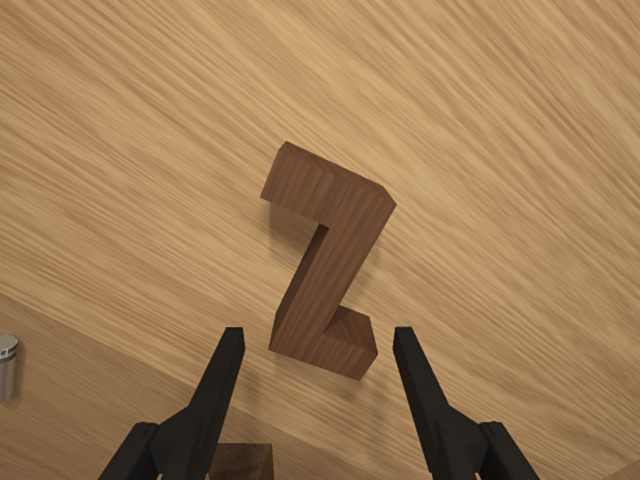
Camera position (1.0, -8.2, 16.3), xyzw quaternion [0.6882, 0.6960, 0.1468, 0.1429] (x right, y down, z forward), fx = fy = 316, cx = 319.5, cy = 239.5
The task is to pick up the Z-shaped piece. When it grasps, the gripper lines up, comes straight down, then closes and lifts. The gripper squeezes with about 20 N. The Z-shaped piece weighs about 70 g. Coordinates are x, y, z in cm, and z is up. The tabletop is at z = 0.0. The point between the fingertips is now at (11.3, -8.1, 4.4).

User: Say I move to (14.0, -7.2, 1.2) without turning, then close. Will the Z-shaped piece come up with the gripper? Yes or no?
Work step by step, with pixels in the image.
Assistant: Open fingertips: (274, 336) and (392, 336)
Their height above the table: 1.2 cm
Way in: clear.
The fingers overlap it by 2.1 cm from their tips.
They meet a corner or a slope.
That's too steep for friction to hold.
Answer: No
